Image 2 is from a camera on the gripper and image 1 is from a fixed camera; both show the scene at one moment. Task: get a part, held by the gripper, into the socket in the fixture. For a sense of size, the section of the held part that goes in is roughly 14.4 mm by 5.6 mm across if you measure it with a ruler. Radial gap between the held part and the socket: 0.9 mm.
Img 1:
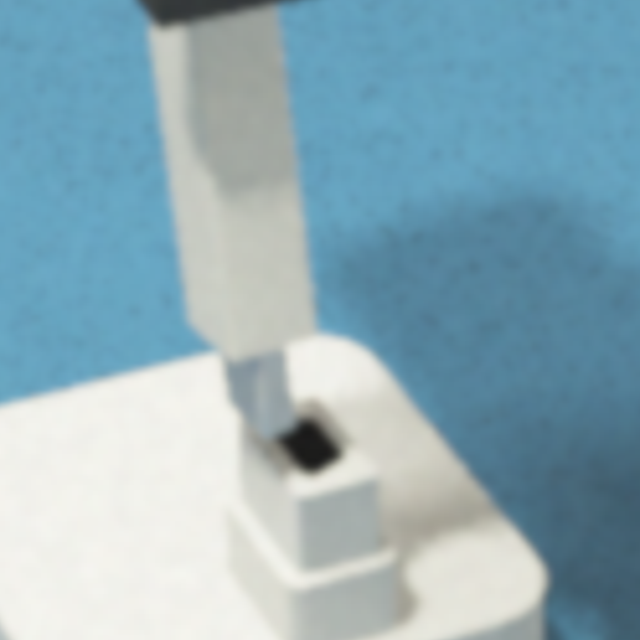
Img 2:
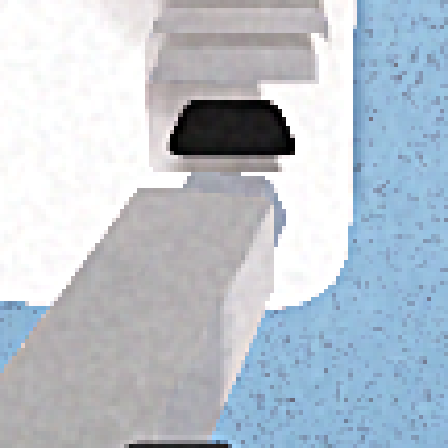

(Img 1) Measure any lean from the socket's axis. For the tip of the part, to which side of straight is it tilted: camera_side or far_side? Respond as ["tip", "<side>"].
["tip", "camera_side"]
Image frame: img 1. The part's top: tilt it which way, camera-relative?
Toward the camera.
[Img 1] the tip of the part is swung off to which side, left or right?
right
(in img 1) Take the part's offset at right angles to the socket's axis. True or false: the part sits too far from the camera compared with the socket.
False
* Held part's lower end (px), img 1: (264, 417)
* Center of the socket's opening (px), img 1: (306, 442)
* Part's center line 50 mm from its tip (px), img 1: (217, 51)
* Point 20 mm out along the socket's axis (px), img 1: (303, 314)
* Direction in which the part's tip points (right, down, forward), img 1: [0.10, 0.83, 0.56]
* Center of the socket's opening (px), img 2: (232, 128)
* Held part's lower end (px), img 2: (231, 193)
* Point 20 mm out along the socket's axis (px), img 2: (222, 198)
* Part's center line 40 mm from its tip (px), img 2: (124, 381)
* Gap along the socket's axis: 5.9 mm
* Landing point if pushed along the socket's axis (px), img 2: (234, 173)
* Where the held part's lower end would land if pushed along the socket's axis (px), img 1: (265, 454)
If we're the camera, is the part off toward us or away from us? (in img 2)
away from us
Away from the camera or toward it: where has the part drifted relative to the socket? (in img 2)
Away from it
